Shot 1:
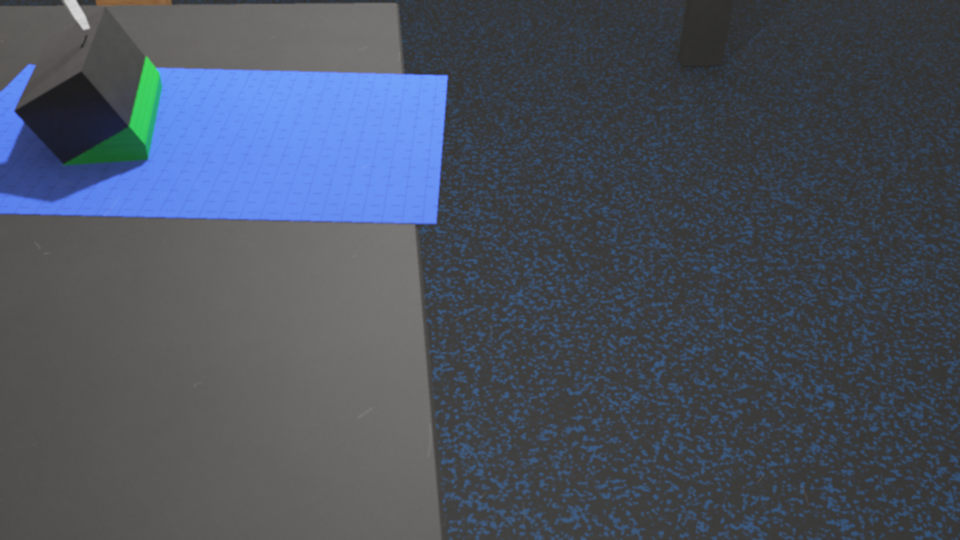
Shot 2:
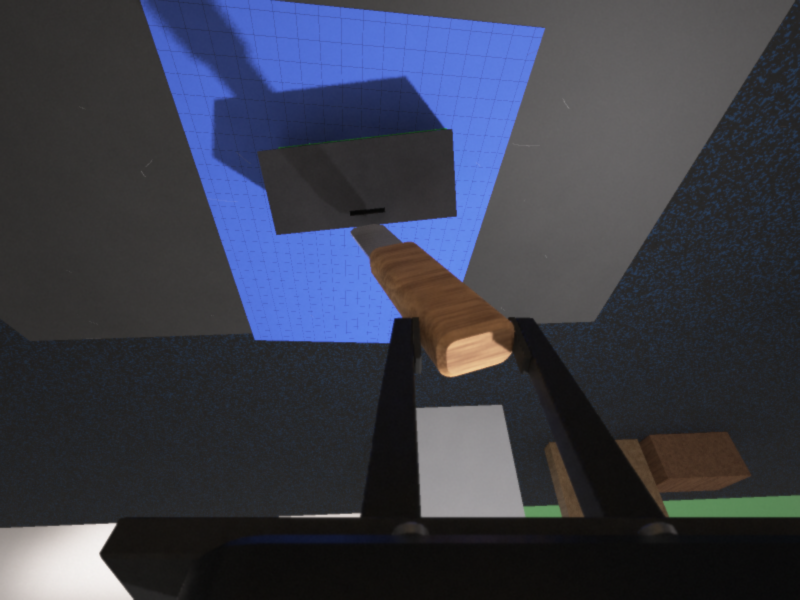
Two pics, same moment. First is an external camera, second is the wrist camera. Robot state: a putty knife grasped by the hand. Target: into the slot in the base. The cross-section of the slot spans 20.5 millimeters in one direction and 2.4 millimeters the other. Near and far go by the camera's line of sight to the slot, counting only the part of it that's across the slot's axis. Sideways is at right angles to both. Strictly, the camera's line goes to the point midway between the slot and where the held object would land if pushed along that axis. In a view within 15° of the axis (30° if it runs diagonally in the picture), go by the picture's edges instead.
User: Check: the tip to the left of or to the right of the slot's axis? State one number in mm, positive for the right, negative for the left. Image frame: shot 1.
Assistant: 6.0
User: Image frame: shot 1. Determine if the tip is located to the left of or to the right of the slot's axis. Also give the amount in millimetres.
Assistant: 6.0 mm right
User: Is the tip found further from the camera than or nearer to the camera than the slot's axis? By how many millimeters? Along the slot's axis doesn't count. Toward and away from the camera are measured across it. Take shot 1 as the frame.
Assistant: 4.5 mm nearer
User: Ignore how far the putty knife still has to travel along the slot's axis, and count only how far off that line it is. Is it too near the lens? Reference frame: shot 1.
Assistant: Yes
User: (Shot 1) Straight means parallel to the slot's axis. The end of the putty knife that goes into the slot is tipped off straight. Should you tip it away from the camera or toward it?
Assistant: away
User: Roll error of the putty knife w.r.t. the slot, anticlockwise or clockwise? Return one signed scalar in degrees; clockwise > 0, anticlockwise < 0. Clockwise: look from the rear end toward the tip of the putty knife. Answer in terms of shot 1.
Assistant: -1
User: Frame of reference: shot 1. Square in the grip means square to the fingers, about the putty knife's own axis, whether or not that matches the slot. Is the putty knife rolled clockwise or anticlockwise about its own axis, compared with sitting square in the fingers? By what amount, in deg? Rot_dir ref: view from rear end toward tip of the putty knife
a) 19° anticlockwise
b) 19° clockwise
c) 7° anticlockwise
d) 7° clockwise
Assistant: c
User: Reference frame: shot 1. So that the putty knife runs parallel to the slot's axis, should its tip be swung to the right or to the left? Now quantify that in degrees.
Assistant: 9° right
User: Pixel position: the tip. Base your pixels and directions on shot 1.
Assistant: [86, 29]
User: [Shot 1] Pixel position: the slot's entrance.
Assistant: [83, 41]
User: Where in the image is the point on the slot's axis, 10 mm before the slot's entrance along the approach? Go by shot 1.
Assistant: [72, 28]
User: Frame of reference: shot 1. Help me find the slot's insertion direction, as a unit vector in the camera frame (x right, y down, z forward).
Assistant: [0.44, 0.68, 0.59]
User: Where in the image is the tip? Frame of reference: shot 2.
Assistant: [364, 226]
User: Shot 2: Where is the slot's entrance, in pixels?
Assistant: [367, 211]
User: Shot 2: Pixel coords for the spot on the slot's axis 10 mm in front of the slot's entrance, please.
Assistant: [365, 215]
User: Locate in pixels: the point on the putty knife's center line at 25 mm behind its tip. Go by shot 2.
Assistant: [374, 237]
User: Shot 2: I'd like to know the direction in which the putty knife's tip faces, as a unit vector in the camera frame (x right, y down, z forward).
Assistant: [-0.29, -0.39, 0.87]
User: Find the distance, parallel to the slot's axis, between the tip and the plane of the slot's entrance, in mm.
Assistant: 5.9 mm
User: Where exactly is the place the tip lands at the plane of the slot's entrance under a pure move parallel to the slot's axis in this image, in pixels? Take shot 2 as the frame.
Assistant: [365, 224]
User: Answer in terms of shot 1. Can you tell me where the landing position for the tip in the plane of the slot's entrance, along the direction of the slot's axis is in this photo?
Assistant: [92, 37]
